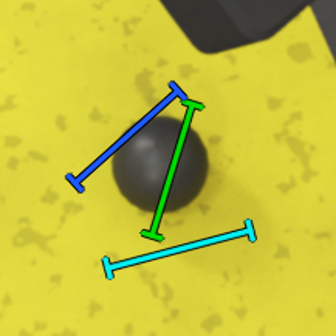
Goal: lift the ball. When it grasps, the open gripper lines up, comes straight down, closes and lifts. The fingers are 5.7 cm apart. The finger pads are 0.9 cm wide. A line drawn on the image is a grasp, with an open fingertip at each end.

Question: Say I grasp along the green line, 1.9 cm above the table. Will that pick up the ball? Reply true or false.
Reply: true
